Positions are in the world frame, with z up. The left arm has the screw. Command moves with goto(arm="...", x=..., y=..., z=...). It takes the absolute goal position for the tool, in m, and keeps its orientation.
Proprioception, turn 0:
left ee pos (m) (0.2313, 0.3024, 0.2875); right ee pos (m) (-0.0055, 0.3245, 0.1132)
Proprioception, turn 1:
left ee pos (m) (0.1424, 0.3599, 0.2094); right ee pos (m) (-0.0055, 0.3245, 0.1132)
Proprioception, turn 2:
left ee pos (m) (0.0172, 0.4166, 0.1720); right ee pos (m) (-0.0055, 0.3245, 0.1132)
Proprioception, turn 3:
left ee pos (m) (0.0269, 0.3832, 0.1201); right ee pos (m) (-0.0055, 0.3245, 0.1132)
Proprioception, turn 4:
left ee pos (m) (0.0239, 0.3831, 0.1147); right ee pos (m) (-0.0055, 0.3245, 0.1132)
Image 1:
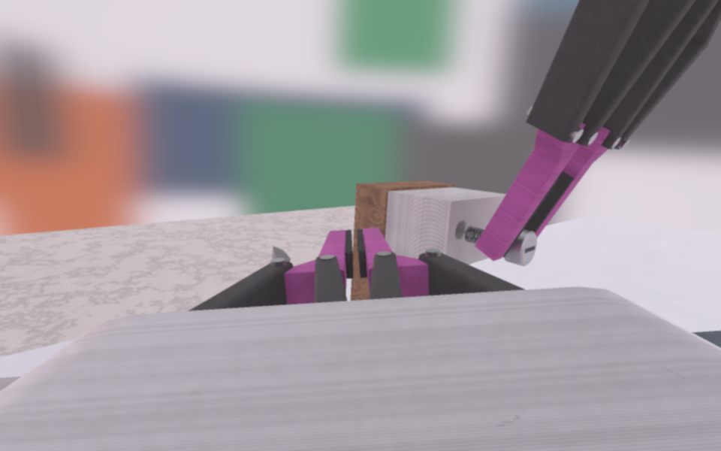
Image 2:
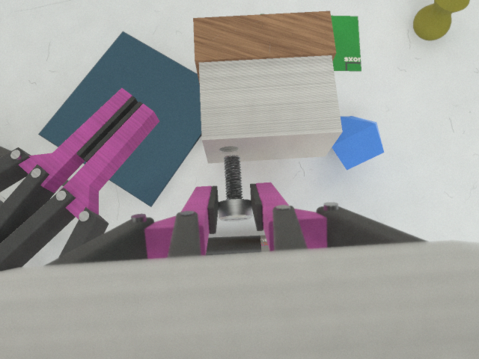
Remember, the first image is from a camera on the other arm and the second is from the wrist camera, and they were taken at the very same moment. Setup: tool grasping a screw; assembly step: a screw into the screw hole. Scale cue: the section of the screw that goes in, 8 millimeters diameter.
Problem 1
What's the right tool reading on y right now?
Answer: 0.3245
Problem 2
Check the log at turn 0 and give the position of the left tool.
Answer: (0.2313, 0.3024, 0.2875)
